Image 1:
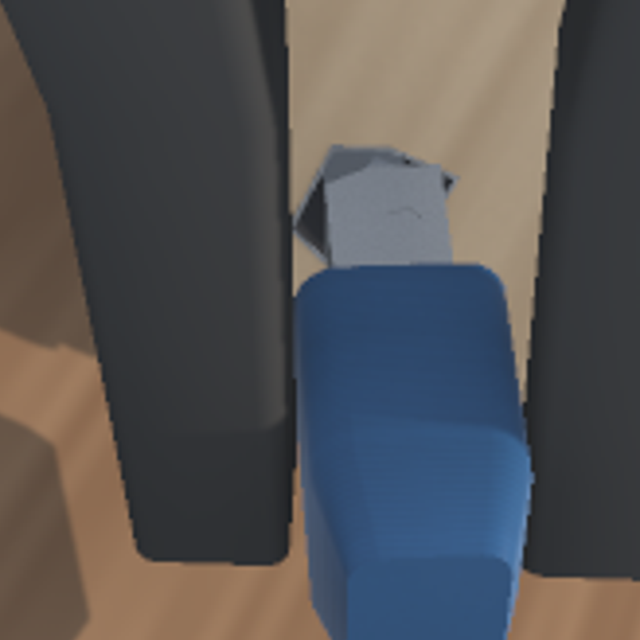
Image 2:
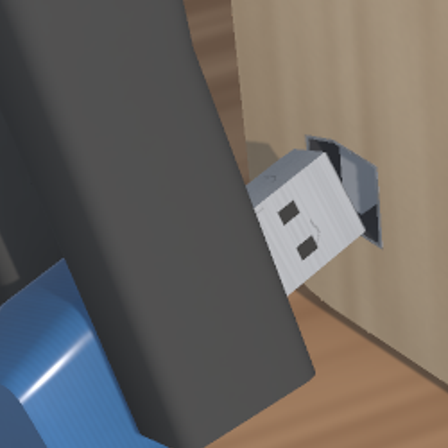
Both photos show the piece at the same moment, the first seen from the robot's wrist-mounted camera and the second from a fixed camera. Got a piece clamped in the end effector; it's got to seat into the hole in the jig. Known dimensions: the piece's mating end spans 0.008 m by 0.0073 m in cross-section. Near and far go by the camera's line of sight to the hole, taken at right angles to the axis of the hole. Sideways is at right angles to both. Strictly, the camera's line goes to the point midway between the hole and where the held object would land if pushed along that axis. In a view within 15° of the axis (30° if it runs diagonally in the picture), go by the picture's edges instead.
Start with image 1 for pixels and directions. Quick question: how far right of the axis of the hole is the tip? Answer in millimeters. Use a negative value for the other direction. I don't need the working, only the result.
0.8
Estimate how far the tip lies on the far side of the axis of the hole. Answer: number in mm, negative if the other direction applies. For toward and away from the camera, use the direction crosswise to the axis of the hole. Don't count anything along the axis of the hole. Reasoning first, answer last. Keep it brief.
Image 1: tip at (380, 216), hole at (368, 211)
Image 2: tip at (321, 187), hole at (343, 185)
Let g be the gap along the axis, d the offset away from image 1's camera, and s the offset to the right in image 1
s ≈ 0.8 mm
In image 1 it looks 0.4 mm out along the axis: 0.59 g + 0.81 d = 0.4
In image 2 it looks 1.6 mm out along the axis: 0.87 g + 0.12 d - 0.47 s = 1.6
Solving: g = 2.4 mm, d = -1.3 mm
Answer: -1.3
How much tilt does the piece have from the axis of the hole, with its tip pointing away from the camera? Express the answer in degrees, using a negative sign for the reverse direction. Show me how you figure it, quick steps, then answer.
If it were straight, the piece would be seen about 36° from end-on
It's seen about 41° from end-on
Its tail end leans 41 - 36 = 5° away from the camera, so its tip points towards the camera
Answer: -5
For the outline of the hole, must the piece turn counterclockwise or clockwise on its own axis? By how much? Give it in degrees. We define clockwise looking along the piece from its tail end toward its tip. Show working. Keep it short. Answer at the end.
Across its tip, its midline runs from (324, 218) to (436, 215)
Matched to the hole, that would run from (330, 196) to (429, 236)
So it's rolled about 27° counterclockwise
Answer: 27° clockwise
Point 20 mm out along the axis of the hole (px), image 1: (400, 422)
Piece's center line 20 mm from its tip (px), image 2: (141, 332)
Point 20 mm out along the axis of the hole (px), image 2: (161, 313)
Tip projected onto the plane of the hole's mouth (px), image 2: (342, 172)
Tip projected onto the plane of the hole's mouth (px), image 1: (377, 193)
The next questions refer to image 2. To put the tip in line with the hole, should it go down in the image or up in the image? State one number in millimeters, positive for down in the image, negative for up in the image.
1.0
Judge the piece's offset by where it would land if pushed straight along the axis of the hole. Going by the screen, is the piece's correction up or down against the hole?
The correction is down on the screen.
